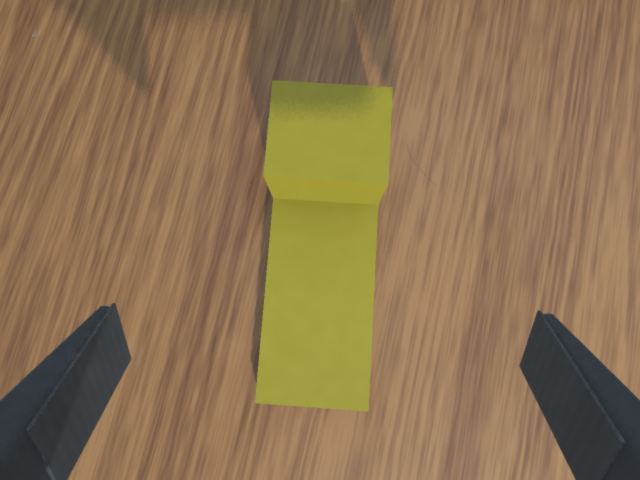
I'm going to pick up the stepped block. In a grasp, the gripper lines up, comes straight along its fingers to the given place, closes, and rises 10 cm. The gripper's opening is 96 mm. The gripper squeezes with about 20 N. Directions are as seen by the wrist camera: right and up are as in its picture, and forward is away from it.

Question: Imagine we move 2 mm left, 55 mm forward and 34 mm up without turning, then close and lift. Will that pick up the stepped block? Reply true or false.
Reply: false

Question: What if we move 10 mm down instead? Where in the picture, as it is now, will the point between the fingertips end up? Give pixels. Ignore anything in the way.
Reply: [324, 379]

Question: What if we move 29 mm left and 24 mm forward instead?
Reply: [224, 317]

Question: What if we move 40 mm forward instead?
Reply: [323, 308]

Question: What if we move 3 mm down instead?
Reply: [324, 348]

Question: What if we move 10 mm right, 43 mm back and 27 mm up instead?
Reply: [401, 208]

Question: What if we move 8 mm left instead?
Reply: [292, 335]

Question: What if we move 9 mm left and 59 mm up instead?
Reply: [286, 89]
